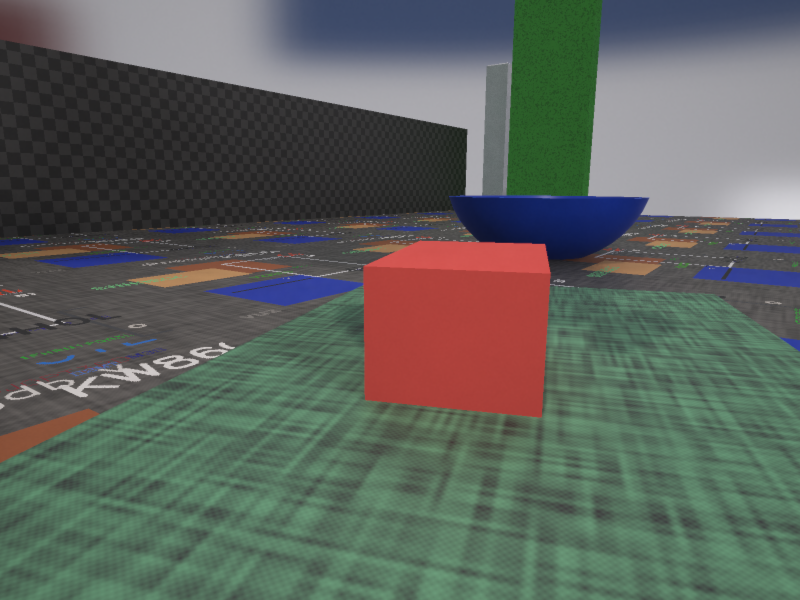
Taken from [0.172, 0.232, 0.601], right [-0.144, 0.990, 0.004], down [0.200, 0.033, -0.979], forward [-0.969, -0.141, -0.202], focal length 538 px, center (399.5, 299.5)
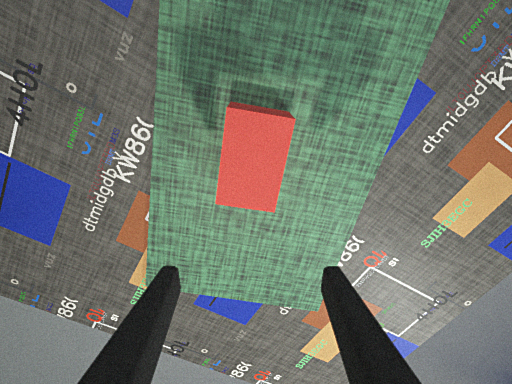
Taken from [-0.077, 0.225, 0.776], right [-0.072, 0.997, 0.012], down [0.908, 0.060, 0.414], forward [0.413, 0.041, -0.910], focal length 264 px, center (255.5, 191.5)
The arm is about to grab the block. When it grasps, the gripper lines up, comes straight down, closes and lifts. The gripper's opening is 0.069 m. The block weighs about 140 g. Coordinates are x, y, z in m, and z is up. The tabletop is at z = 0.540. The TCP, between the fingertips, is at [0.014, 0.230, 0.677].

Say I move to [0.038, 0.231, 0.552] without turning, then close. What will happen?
It slips out as the fingers close.

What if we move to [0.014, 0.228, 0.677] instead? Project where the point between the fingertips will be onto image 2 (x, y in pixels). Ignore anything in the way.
[247, 278]

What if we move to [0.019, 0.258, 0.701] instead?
[315, 330]
